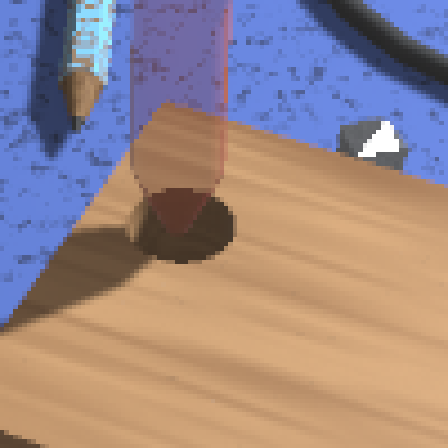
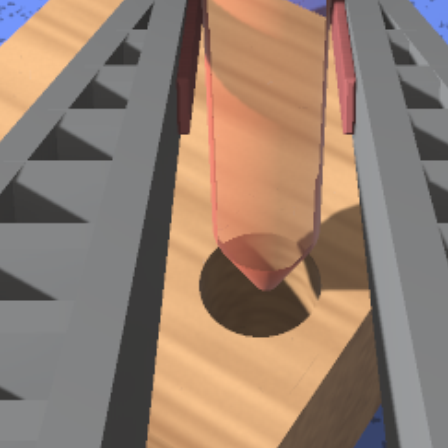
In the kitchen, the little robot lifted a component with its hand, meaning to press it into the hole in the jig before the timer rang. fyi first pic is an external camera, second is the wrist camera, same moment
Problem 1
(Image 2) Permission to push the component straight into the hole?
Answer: Yes. It's lined up and straight, so push it straight in.
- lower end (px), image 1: (176, 227)
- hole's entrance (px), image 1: (181, 225)
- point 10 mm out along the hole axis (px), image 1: (182, 180)
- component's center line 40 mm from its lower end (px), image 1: (180, 36)
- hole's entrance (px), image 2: (260, 283)
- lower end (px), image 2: (266, 279)
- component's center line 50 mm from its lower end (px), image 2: (266, 48)
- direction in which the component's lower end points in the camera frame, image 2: [0.00, 0.71, 0.71]
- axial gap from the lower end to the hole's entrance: 0 mm
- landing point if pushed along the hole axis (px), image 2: (266, 280)
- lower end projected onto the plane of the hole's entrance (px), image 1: (176, 227)
